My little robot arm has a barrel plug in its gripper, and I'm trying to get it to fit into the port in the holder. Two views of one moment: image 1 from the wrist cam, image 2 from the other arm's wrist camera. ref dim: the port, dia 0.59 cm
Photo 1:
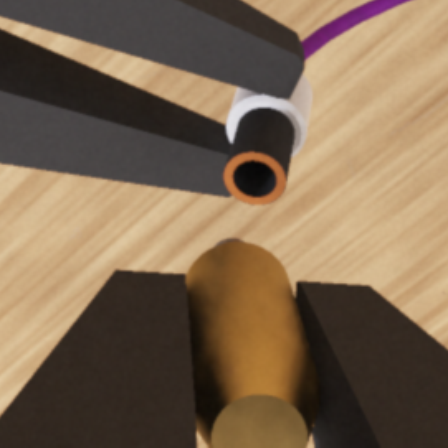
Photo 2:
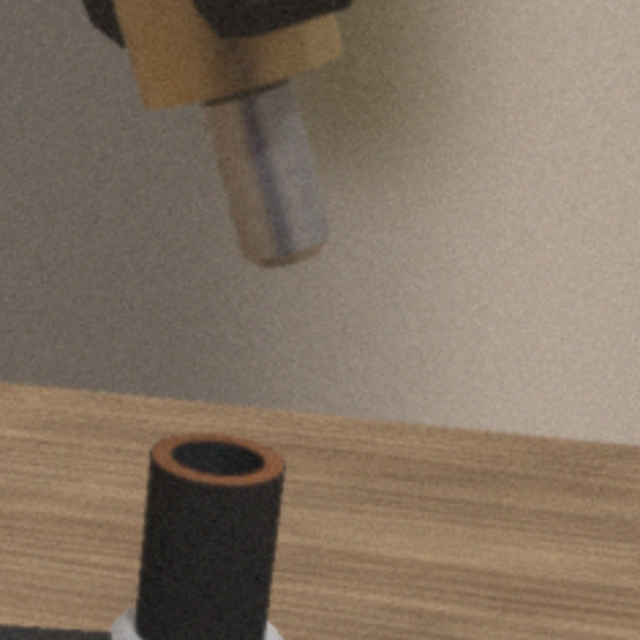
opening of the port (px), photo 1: (254, 178)
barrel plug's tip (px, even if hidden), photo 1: (231, 257)
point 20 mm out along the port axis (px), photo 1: (232, 275)
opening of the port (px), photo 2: (217, 458)
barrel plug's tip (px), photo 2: (289, 257)
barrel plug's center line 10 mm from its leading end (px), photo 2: (246, 95)
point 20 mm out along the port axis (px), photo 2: (251, 141)
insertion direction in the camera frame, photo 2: [-0.07, 0.95, 0.29]
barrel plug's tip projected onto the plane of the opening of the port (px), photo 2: (266, 462)
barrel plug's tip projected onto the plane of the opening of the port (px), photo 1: (246, 195)

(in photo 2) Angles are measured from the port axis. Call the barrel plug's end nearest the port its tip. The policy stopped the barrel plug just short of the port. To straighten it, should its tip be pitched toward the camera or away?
Its tip should be pitched away from the camera.

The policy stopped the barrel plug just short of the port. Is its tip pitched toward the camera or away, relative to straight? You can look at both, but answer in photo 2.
Its tip is pitched toward the camera.

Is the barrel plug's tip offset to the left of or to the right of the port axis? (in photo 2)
right

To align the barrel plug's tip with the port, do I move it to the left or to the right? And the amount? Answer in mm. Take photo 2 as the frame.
3.0 mm left

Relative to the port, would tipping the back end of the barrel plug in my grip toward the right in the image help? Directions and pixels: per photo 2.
Yes

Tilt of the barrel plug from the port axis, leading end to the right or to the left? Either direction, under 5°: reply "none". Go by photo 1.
left

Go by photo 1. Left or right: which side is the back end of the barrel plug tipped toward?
Right

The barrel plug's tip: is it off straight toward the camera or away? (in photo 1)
Away, by 19°.

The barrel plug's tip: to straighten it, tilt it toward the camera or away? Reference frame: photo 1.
Toward, by 19°.
